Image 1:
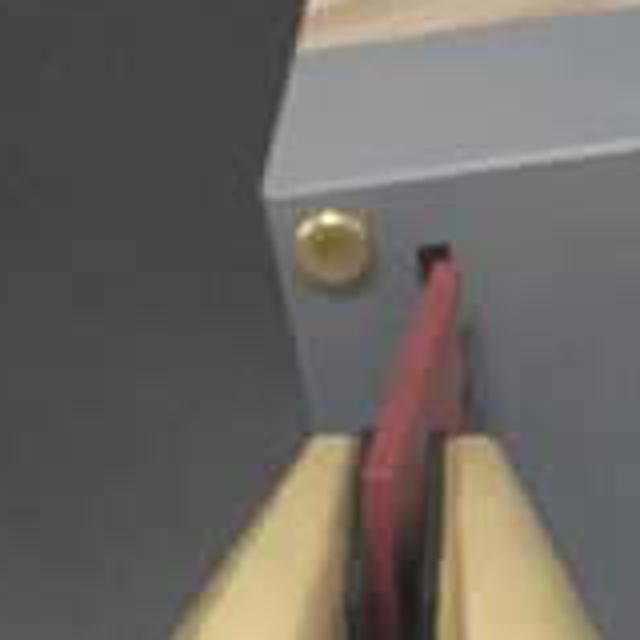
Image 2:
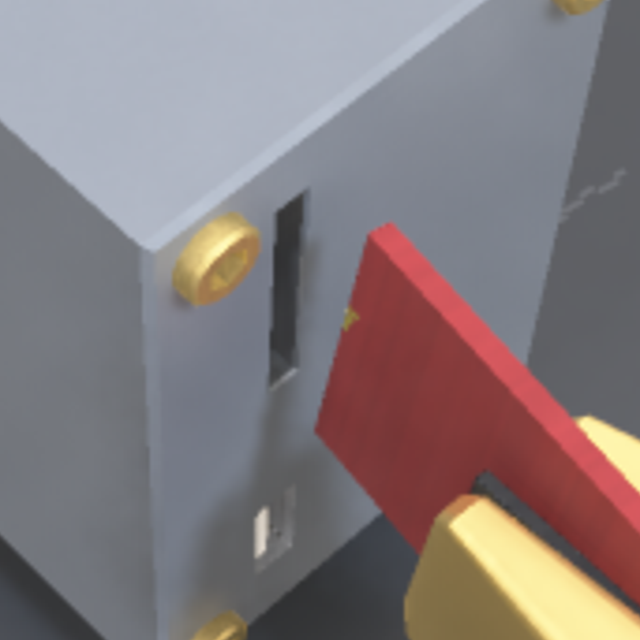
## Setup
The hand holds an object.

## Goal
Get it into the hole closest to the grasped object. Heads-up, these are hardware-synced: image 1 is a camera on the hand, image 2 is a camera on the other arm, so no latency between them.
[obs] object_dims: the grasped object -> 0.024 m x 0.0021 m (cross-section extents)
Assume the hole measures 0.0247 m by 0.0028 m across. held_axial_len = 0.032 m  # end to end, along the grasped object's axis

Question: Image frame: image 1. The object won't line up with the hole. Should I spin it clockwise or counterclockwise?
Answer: Spin it 9° counterclockwise.
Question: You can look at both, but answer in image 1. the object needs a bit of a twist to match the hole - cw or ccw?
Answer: ccw
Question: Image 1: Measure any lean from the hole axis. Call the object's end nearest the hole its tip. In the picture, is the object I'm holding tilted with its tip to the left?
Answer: No
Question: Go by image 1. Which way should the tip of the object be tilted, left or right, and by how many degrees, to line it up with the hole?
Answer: Left, 8 degrees
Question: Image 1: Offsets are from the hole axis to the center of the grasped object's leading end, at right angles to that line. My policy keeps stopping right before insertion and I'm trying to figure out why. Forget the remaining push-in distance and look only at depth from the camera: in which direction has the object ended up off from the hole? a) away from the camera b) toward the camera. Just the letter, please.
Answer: b
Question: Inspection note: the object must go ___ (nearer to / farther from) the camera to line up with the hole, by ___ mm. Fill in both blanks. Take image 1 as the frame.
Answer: Farther from, 2 mm
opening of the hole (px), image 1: [454, 369]
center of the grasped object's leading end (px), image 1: [450, 383]
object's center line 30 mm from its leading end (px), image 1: [387, 594]
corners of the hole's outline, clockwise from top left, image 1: [415, 250], [447, 245], [490, 481], [460, 485]
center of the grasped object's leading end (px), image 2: [349, 330]
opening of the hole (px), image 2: [287, 296]
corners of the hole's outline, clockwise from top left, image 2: [278, 212], [307, 189], [296, 370], [270, 391]
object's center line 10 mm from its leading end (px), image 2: [433, 426]
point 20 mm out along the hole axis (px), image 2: [481, 466]
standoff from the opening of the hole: 6 mm
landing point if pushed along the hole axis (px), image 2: [290, 278]
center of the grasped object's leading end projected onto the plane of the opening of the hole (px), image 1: [451, 347]
